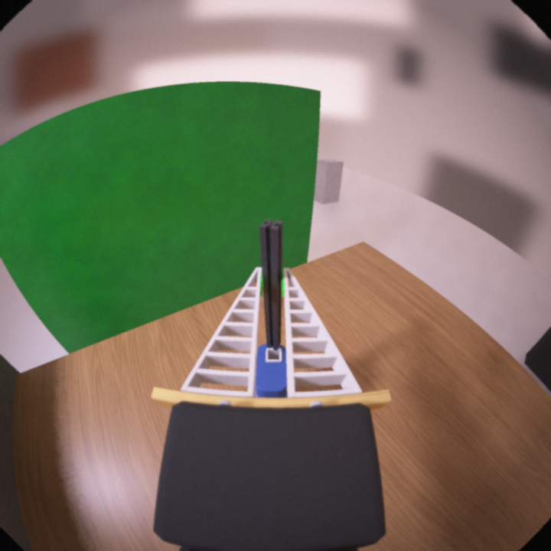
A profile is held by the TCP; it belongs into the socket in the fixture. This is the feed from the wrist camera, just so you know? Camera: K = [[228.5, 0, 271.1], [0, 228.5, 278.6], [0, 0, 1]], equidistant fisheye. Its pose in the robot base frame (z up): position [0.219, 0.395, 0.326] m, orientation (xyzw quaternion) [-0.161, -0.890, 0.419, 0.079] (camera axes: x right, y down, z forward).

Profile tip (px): (273, 345)
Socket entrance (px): (273, 354)
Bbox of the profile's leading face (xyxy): [266, 339, 281, 351]
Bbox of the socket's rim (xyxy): [267, 349, 279, 359]
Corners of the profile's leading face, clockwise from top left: (270, 339), (281, 342), (277, 351), (266, 347)
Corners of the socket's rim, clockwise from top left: (267, 349), (279, 349), (279, 359), (267, 359)
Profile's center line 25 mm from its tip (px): (273, 329)
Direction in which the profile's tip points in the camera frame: [0.02, 0.75, 0.66]
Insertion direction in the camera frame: [-0.01, 0.77, 0.64]
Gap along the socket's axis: 5.8 mm
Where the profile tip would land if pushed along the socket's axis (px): (273, 348)
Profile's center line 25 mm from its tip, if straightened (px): (274, 328)
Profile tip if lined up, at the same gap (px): (273, 351)

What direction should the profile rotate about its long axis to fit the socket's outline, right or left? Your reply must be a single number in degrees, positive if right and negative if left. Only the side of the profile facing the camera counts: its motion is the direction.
+22

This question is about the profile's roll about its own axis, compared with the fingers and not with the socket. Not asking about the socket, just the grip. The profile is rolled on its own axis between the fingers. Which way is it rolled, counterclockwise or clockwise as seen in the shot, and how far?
Clockwise, 22°

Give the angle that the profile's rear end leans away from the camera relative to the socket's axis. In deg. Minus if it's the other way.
-2

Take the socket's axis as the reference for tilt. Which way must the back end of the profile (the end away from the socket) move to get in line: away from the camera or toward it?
Away from the camera

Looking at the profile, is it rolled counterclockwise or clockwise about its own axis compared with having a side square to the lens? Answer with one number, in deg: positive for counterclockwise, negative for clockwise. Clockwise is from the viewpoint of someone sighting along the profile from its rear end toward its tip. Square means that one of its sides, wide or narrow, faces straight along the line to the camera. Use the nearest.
-23

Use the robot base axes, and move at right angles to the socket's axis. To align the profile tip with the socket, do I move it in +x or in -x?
+x

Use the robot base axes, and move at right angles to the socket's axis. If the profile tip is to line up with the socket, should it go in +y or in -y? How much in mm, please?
6.4 mm +y

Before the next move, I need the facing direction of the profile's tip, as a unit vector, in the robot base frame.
[-0.03, -0.02, -1.00]

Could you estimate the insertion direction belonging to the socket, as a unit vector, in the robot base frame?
[0.00, 0.00, -1.00]

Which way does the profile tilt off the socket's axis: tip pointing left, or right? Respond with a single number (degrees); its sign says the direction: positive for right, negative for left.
+1

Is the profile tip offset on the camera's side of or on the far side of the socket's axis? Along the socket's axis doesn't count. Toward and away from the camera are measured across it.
Far side

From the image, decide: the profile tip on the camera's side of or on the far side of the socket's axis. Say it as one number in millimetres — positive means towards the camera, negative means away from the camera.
-6.9

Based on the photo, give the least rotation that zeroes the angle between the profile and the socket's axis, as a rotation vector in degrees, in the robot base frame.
[1, -2, 0]
